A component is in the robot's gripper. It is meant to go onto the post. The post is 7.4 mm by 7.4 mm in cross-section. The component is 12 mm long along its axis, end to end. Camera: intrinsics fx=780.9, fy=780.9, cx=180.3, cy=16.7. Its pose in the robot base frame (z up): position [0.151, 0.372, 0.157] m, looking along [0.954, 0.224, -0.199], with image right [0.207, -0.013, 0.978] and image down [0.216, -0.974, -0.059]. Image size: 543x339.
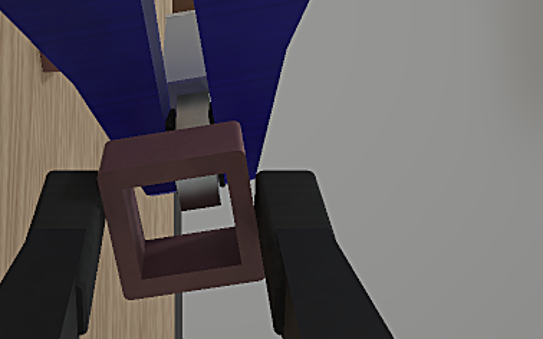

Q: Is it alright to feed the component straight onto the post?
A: Yes. It's lined up and straight, so push it straight on.
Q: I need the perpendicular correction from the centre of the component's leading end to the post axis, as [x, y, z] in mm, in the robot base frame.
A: [1.0, -0.9, 2.6]
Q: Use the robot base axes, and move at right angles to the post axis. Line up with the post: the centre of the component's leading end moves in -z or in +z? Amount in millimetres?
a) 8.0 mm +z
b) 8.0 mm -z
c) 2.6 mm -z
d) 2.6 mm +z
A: d
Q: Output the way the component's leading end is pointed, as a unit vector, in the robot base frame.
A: [0.86, 0.48, -0.17]
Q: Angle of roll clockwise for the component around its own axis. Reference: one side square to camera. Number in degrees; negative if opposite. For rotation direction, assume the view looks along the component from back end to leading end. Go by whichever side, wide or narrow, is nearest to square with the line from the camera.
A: -10
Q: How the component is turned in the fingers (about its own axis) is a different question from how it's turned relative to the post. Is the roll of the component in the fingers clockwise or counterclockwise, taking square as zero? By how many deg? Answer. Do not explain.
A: Counterclockwise, 10°
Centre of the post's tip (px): (198, 190)
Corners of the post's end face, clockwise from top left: (174, 175), (214, 169), (221, 205), (181, 211)
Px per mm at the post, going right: 5.5
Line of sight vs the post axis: 28°
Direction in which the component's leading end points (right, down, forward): [0.00, -0.27, 0.96]
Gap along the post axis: 2.2 mm
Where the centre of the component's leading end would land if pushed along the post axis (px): (183, 185)
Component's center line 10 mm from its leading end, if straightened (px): (182, 220)
